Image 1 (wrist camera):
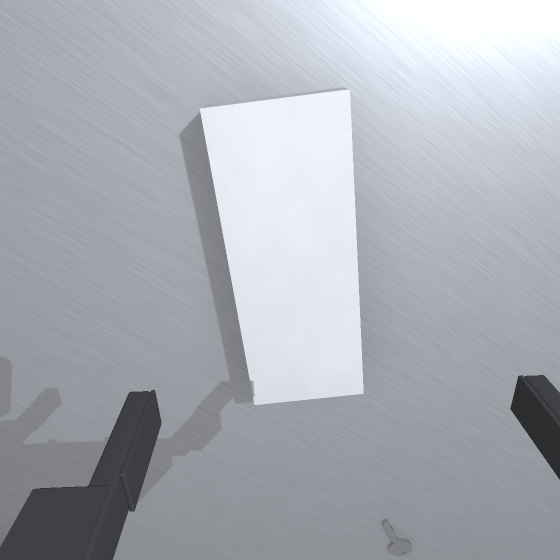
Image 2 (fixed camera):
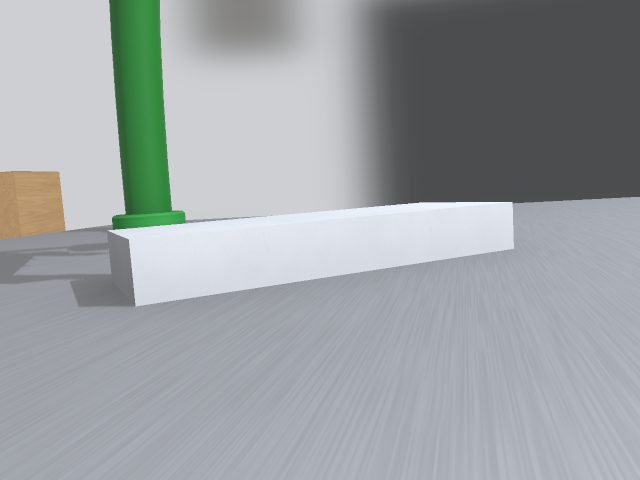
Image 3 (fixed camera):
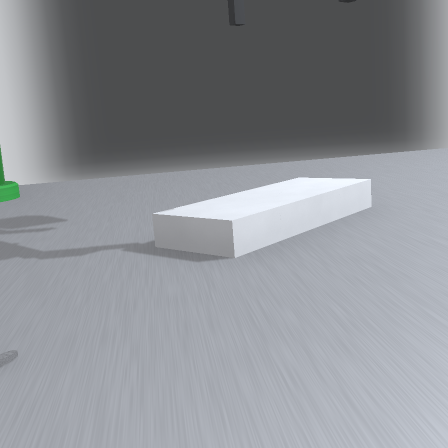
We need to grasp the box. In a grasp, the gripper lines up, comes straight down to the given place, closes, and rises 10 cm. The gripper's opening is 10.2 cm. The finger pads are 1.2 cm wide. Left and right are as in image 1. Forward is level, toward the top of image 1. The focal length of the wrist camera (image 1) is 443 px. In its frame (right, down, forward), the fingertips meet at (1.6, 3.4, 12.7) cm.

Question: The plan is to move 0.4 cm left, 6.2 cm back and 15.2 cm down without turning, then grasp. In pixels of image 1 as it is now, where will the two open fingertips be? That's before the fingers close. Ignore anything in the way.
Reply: (217, 319) and (371, 313)

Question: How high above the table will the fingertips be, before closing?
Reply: 1.2 cm

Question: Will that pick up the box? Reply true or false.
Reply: true

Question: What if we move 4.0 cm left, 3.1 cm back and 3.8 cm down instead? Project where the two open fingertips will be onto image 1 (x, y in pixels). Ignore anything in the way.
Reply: (88, 401) and (347, 390)

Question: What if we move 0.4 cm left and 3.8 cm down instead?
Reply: (172, 334) and (452, 323)
